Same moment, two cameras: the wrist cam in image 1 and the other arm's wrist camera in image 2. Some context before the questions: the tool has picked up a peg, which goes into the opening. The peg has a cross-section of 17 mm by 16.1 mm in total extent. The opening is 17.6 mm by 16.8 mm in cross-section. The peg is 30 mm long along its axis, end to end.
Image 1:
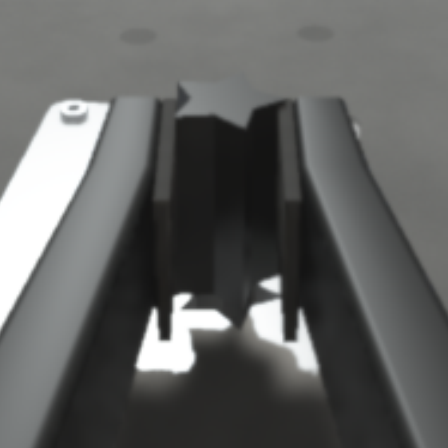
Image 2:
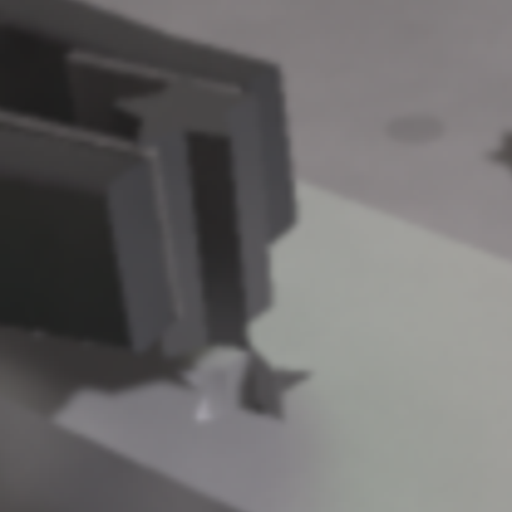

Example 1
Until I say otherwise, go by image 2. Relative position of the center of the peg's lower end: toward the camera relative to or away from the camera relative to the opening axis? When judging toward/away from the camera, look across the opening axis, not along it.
Away
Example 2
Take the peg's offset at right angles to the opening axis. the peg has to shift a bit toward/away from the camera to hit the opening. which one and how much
toward, 4.0 mm
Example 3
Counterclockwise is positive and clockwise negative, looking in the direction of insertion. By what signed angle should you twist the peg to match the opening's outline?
-7.0°
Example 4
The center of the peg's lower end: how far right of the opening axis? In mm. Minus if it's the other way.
-4.0
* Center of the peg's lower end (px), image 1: (224,274)
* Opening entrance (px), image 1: (228,292)
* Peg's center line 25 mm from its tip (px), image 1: (225,127)
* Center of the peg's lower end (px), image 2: (206,323)
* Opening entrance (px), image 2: (245,386)
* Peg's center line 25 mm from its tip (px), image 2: (187,145)
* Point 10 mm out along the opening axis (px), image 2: (239,319)
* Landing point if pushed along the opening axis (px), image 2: (211,371)
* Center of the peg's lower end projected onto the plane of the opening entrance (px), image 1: (223,315)
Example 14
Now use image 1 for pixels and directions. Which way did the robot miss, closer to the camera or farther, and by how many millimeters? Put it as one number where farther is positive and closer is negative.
-5.6 mm
